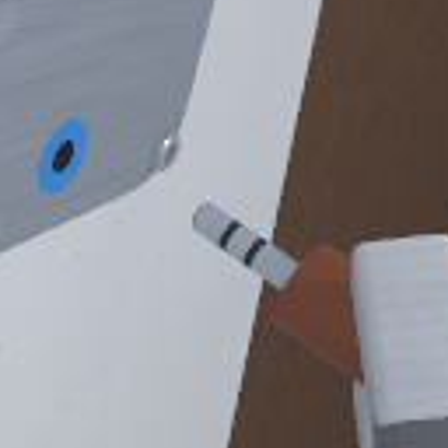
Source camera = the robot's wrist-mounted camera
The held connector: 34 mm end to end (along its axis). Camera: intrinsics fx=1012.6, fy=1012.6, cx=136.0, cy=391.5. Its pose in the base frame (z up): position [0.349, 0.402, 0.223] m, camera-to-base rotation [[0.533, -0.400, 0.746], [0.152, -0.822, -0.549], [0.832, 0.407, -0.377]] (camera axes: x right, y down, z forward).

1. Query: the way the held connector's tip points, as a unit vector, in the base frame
[0.04, 0.21, -0.98]
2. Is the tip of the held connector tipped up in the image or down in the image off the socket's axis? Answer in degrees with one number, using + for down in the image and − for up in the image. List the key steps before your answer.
Tip at (198, 213)
20 mm back along its center line: (343, 313)
If it were straight, that would be at (356, 290)
The difference has a component of 26.4 px down in the image
At about 9.48 px/mm, that's 26.4 / 9.48 = 2.8 mm
Its rear end leans asin(2.8 / 20) = 8° that way, so its tip points up in the image
So: -8
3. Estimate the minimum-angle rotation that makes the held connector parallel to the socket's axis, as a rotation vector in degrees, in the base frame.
[-8, 2, 0]
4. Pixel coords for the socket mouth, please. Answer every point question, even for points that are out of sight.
(63, 156)
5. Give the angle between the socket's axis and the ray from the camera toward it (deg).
61°
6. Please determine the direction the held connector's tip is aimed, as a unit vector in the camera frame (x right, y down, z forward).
[-0.76, -0.59, 0.28]
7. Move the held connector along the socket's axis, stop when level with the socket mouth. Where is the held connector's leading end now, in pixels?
(68, 150)
